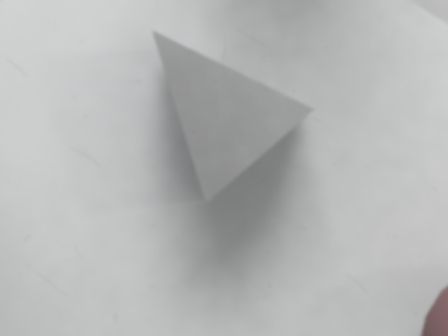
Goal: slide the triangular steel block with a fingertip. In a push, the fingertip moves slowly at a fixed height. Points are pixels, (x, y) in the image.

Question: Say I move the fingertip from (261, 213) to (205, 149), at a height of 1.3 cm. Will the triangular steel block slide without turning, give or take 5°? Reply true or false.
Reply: false
